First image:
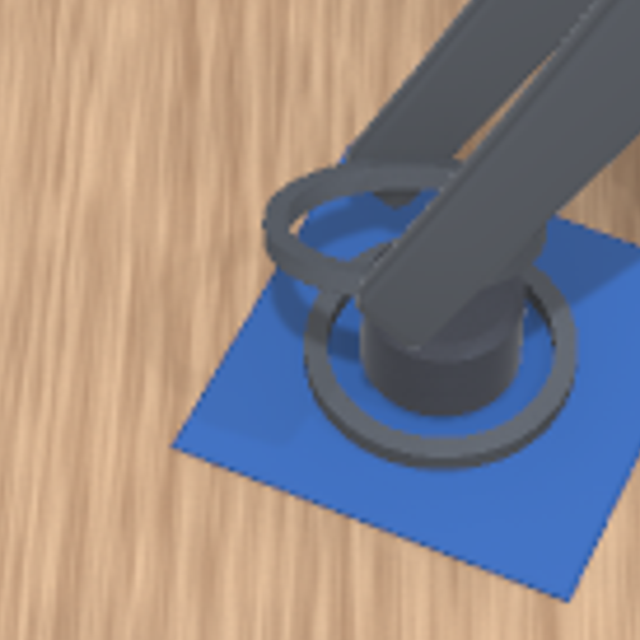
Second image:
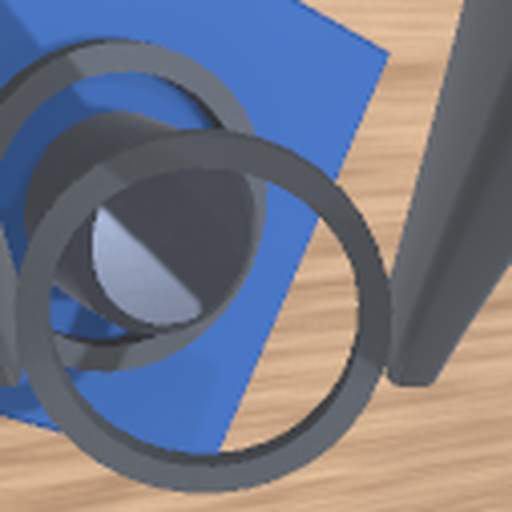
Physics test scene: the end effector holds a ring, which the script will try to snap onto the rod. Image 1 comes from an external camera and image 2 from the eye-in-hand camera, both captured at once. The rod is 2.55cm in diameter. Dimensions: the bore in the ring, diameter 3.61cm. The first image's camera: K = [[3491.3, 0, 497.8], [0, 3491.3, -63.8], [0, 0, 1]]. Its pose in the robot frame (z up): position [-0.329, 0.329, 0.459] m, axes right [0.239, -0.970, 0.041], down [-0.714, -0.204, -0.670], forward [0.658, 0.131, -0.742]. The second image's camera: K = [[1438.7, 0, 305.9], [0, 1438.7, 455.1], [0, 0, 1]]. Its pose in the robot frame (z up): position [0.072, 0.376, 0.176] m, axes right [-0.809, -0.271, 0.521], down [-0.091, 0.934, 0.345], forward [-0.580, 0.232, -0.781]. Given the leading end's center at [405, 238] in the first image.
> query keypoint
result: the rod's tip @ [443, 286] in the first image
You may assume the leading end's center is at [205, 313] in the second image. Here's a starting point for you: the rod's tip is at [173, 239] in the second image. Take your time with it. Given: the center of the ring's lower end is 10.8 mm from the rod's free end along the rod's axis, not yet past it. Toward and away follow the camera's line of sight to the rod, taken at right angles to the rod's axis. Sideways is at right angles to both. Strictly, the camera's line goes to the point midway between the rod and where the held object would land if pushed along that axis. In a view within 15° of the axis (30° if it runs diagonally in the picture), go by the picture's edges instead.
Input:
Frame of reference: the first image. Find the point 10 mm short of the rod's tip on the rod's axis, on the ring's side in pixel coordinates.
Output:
[445, 247]
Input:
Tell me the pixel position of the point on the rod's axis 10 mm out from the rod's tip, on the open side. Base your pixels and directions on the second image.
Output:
[212, 258]
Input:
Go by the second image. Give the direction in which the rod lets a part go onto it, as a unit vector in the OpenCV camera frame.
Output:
[-0.52, -0.35, 0.78]
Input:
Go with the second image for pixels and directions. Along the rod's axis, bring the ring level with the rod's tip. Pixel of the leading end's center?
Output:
[164, 289]
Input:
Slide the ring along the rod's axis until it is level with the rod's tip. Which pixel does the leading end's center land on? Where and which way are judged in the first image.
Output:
[403, 280]
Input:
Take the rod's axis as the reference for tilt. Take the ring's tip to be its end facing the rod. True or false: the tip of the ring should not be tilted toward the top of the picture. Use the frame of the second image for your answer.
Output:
True
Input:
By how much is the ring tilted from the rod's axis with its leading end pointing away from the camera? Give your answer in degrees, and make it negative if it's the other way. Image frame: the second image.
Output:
23
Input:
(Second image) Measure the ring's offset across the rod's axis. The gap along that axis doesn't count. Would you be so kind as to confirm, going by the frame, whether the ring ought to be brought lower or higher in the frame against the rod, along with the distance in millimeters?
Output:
Higher, 6 mm
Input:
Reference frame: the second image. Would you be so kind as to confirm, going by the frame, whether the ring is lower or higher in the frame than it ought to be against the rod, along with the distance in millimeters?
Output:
Lower, 6 mm
